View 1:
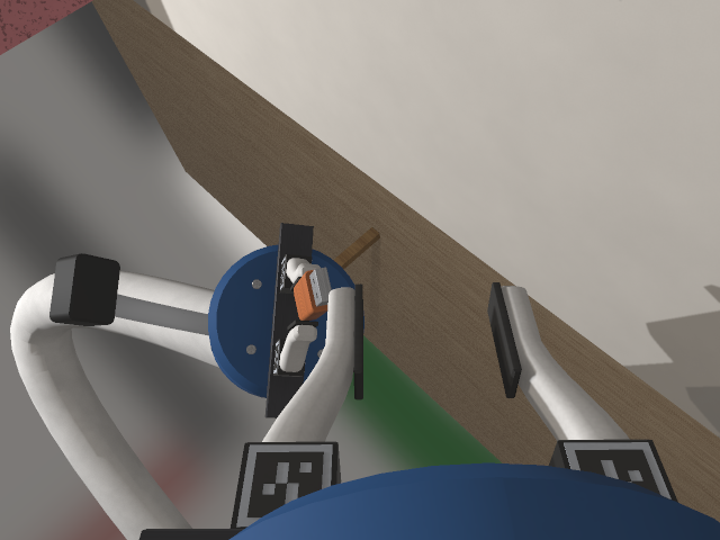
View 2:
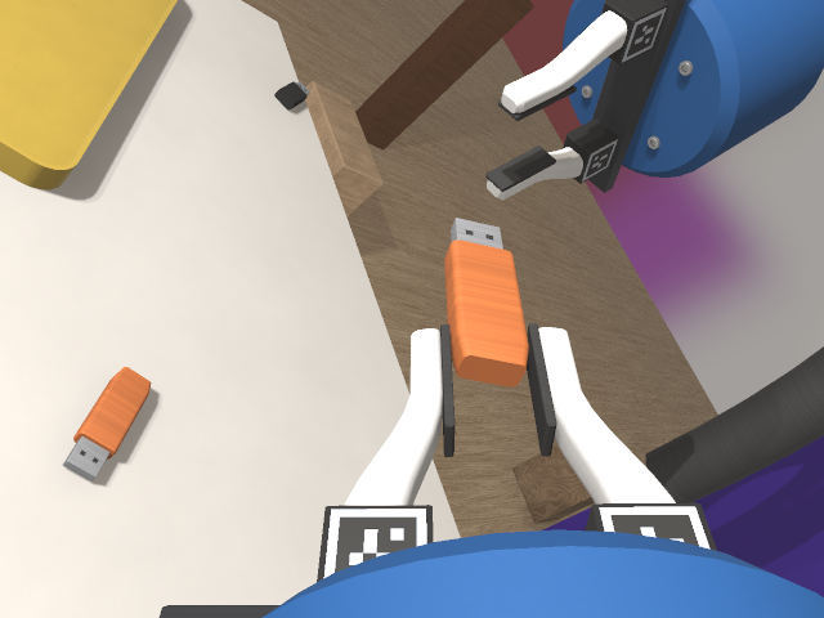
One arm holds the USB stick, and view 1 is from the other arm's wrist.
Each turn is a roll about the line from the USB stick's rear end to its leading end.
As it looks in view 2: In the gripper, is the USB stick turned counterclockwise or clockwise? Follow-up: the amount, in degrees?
clockwise, 16°
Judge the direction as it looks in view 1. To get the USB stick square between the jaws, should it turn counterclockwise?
no
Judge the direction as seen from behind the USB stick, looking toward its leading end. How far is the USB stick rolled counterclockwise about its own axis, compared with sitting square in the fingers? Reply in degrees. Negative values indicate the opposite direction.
-16
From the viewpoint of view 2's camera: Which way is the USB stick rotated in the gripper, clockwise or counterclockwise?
clockwise
